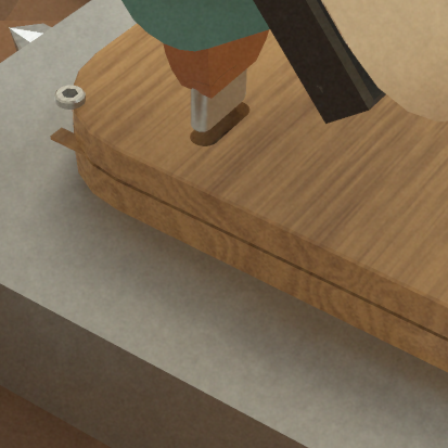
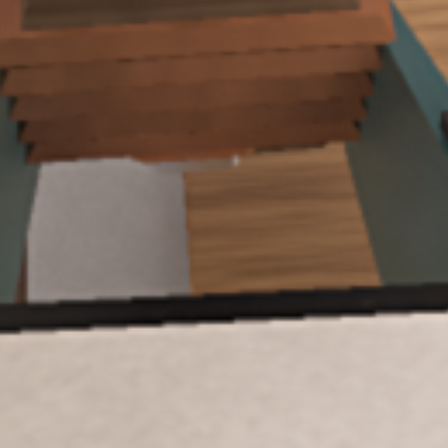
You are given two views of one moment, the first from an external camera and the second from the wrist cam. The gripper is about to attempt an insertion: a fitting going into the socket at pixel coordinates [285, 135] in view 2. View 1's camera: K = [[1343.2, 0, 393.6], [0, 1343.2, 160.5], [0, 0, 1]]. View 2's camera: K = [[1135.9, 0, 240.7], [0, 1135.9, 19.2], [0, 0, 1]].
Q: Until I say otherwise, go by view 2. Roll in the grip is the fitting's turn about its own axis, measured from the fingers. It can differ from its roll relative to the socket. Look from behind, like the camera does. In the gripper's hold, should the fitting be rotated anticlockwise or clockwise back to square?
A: It should be rotated clockwise by 2 degrees.

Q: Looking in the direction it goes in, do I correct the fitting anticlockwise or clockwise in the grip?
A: clockwise

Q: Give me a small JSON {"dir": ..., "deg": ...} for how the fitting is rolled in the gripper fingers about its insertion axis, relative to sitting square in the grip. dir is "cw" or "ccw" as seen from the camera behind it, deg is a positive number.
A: {"dir": "ccw", "deg": 2}

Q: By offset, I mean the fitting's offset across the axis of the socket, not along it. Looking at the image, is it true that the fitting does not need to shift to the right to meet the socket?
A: No

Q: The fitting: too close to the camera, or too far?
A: Too close

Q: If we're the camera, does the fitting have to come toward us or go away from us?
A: away from us
